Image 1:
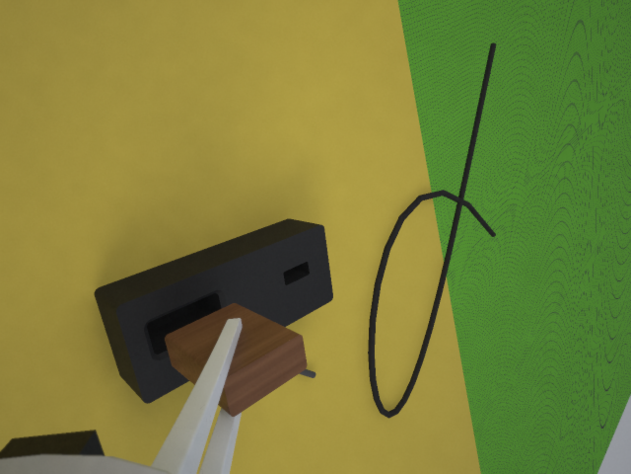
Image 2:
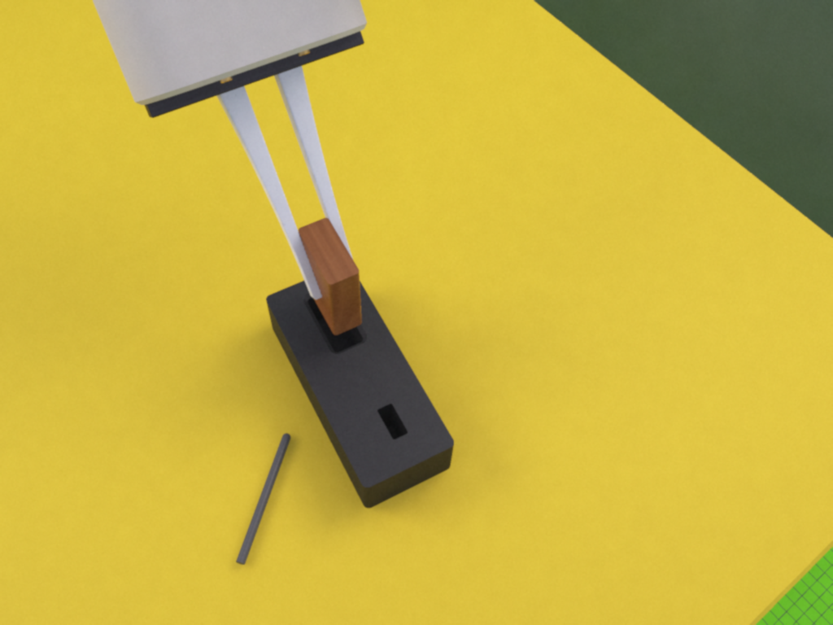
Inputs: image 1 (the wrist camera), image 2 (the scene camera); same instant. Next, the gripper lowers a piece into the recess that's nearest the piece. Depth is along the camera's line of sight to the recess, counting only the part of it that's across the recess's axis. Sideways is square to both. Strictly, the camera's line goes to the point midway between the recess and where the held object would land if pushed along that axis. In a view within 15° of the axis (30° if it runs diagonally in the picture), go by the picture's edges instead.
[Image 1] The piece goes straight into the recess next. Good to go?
Yes. It's lined up and straight, so guide it straight in.
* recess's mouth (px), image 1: (189, 323)
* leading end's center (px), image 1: (206, 333)
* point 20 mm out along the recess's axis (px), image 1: (212, 338)
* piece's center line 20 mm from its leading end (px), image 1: (231, 349)
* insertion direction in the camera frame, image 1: [-0.68, -0.14, 0.72]
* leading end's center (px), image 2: (333, 302)
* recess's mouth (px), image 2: (334, 318)
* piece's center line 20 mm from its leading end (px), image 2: (331, 280)
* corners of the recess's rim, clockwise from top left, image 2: (305, 297), (334, 285), (364, 338), (335, 351)
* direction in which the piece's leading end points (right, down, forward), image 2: [-0.03, 0.51, 0.86]
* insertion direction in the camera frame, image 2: [-0.03, 0.51, 0.86]
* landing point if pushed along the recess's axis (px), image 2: (335, 318)
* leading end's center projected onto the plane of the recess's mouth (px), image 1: (189, 323)
